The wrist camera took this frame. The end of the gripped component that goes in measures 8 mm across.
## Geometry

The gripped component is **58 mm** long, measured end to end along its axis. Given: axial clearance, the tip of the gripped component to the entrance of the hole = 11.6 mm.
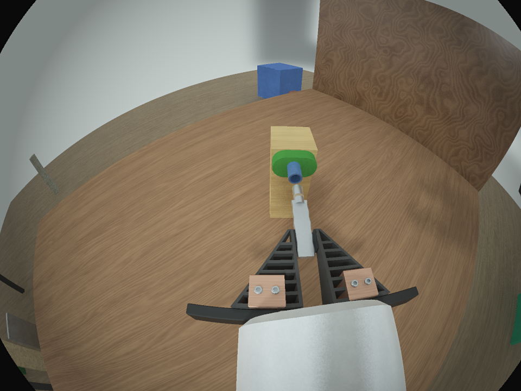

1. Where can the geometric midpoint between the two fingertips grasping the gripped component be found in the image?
(303, 231)
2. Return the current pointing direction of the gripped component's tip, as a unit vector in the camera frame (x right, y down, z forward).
[0.00, -0.76, 0.65]
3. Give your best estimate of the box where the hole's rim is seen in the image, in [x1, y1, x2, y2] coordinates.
[290, 174, 300, 182]
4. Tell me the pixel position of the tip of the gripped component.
(297, 187)
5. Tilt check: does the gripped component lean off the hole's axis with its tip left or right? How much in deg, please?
0 degrees
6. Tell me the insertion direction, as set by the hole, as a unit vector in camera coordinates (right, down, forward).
[0.00, -0.76, 0.65]
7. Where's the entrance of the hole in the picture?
(295, 178)
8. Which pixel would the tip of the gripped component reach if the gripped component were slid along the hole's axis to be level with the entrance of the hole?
(295, 177)
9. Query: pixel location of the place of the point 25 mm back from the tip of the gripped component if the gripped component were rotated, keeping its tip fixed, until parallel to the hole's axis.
(300, 213)
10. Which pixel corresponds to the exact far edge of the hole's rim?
(296, 182)
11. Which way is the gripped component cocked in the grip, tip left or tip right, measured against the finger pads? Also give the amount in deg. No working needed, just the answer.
0 degrees
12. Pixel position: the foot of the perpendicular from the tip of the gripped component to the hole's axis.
(296, 189)
